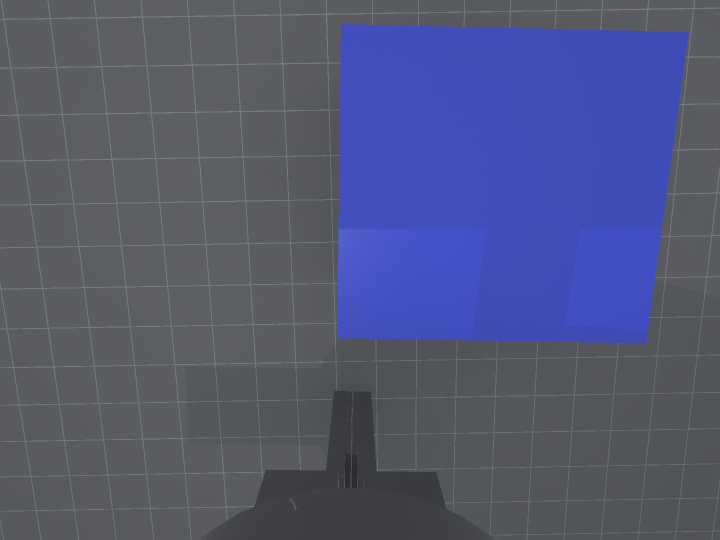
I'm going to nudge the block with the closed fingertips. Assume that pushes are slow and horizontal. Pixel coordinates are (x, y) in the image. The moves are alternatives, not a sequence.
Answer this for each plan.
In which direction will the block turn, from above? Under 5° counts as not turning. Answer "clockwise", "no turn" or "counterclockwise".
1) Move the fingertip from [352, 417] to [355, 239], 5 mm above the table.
clockwise
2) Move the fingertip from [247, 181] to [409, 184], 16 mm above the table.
no turn
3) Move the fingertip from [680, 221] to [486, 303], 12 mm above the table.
clockwise
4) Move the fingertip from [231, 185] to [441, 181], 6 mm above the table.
no turn
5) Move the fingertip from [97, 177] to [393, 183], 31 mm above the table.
no turn
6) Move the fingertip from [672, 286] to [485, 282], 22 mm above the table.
clockwise
